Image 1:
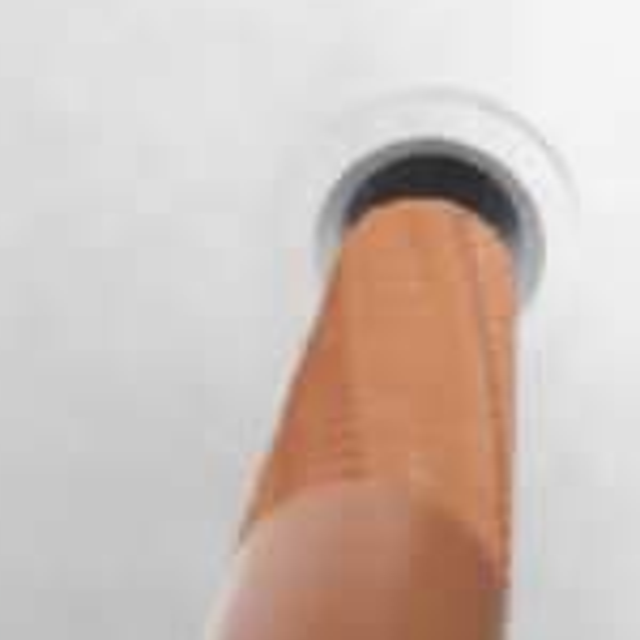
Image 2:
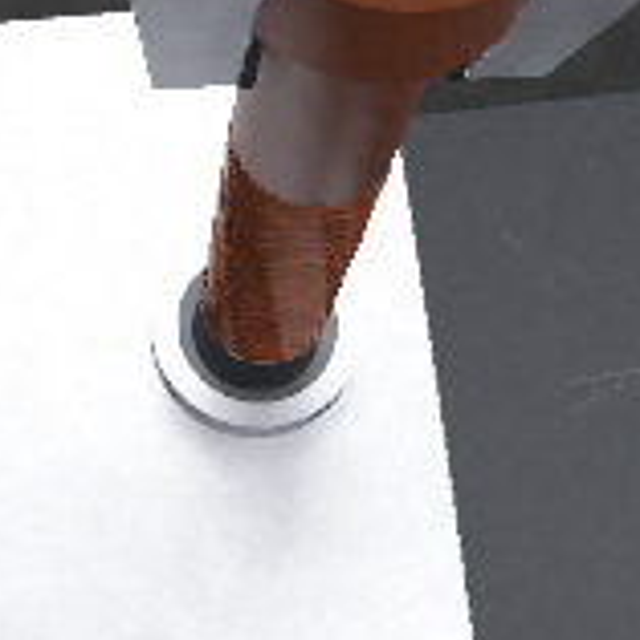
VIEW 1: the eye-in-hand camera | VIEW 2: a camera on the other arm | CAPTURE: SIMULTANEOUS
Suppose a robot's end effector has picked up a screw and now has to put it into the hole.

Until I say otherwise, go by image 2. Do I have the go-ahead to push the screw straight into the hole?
Yes. It's lined up and straight, so slide it straight in.
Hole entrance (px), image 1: (429, 249)
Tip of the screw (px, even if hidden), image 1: (423, 287)
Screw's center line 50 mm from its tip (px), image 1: (369, 587)
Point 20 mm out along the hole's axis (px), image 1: (415, 332)
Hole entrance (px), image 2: (257, 324)
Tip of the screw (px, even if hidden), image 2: (264, 304)
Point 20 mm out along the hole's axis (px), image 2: (272, 274)
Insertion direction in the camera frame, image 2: [-0.06, 0.26, 0.96]
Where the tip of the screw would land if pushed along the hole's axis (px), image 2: (257, 326)
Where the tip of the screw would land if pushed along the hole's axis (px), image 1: (429, 252)
